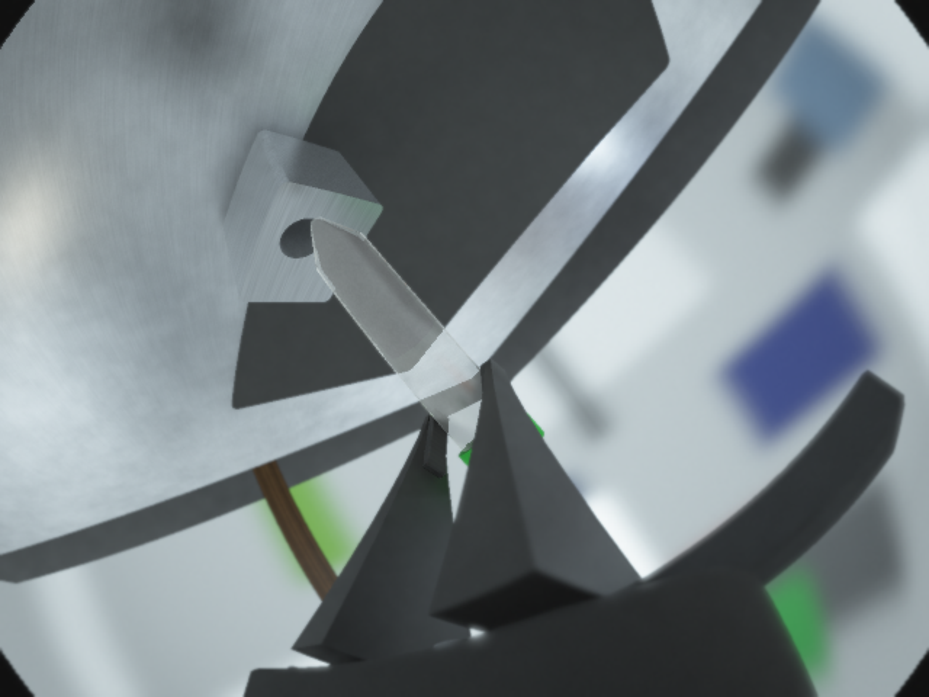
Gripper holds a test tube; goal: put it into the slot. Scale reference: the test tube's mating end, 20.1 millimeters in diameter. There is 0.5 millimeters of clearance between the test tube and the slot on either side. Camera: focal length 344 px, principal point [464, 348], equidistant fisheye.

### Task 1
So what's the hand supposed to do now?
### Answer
Swing the test tube's rear end 8° left and 10° towards the camera, pivoting on its tip. Shift the test tube 7.5 mm left and 15.9 mm away from the camera. Then slide it straight in.
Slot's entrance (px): [303, 239]
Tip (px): [316, 222]
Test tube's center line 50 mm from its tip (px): [396, 321]
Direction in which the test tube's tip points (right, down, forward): [-0.65, -0.75, 0.12]
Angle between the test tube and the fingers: 66°
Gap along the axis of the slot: 13.0 mm
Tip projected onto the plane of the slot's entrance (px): [306, 204]
